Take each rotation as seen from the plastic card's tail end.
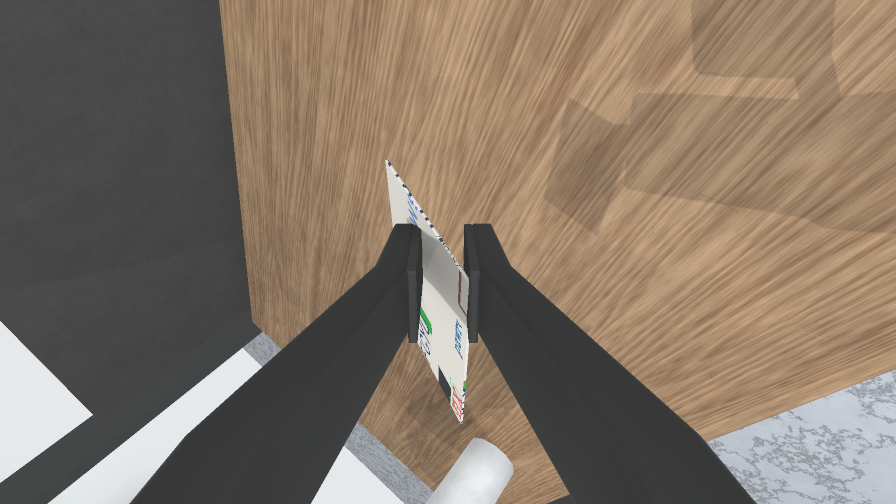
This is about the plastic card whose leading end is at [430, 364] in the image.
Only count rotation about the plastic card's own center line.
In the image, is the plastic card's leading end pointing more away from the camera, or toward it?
away
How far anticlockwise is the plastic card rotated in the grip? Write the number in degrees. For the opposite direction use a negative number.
26.8
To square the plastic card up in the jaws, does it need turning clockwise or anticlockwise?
clockwise
